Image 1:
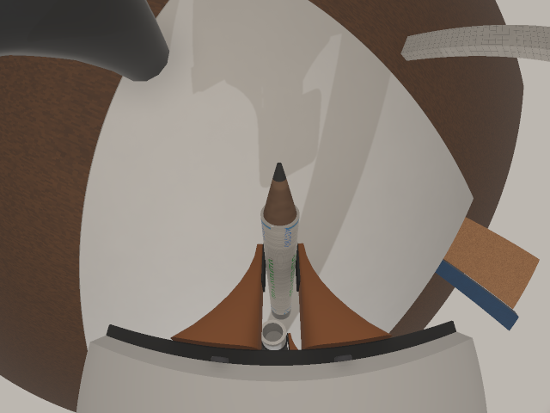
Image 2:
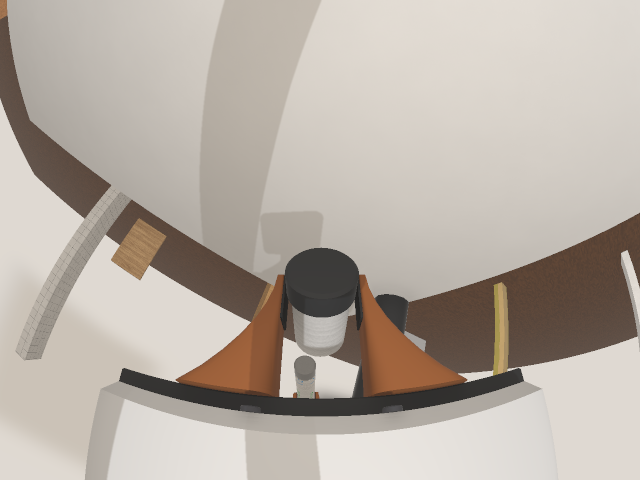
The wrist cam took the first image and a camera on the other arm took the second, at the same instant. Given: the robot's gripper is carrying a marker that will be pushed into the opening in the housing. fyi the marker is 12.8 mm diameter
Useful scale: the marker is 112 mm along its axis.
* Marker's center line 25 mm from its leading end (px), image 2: [305, 380]
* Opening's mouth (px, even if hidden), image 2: [319, 335]
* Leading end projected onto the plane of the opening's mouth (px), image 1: [281, 326]
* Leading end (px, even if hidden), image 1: [281, 311]
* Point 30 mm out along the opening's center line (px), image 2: [318, 364]
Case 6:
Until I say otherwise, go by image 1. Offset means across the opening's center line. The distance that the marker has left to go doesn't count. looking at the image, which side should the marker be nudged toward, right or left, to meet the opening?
left
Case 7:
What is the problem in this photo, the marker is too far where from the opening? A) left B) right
B
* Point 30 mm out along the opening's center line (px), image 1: [270, 321]
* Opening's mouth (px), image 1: [272, 332]
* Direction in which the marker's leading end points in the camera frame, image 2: [0.04, -0.81, -0.58]
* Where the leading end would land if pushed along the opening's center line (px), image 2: [302, 327]
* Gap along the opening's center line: 38.6 mm
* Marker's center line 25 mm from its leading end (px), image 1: [280, 297]
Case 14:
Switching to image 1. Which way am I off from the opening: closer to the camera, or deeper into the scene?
Deeper into the scene.
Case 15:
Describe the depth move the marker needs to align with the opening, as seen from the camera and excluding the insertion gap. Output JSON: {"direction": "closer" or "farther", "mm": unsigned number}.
{"direction": "closer", "mm": 4.0}
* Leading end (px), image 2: [304, 364]
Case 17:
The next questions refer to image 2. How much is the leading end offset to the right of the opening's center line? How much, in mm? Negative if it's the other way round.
-7.6
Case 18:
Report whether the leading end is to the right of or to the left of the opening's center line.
Left
